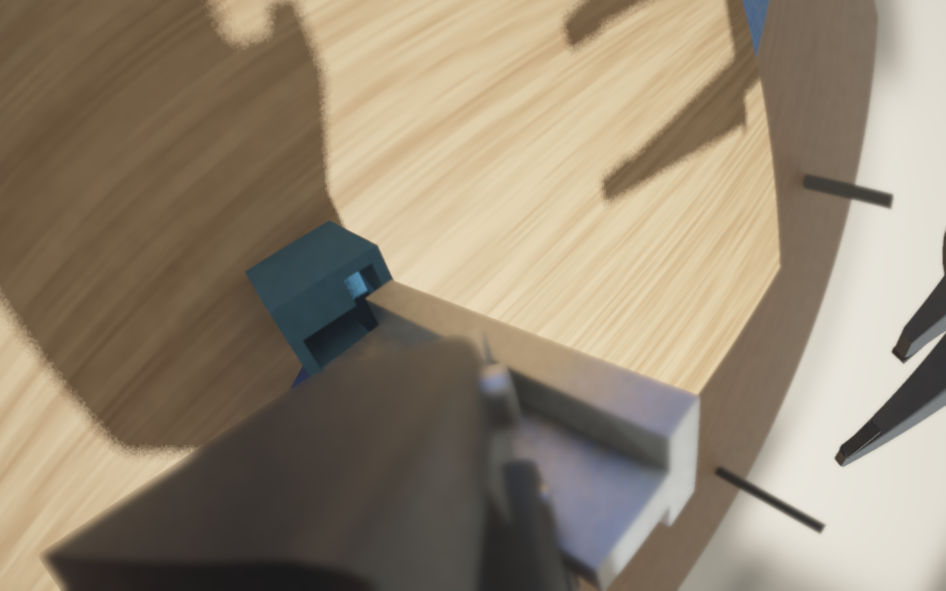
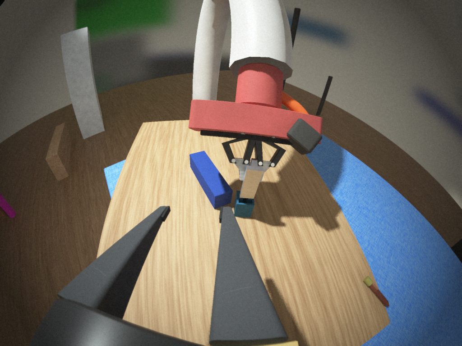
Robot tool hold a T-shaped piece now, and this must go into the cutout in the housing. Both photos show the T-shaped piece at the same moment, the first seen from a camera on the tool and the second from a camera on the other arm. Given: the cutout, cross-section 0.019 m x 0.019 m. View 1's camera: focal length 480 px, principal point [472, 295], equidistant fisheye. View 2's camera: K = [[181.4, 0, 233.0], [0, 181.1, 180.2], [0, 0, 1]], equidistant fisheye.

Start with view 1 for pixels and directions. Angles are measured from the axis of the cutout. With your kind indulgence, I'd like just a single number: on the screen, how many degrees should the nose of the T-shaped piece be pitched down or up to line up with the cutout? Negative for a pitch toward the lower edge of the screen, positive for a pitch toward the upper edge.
+2°
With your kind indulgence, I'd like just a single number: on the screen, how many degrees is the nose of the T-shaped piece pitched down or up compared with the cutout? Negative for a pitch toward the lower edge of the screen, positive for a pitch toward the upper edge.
-2°
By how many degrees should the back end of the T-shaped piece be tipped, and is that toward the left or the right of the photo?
7°, toward the left.
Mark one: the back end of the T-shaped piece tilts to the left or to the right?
right
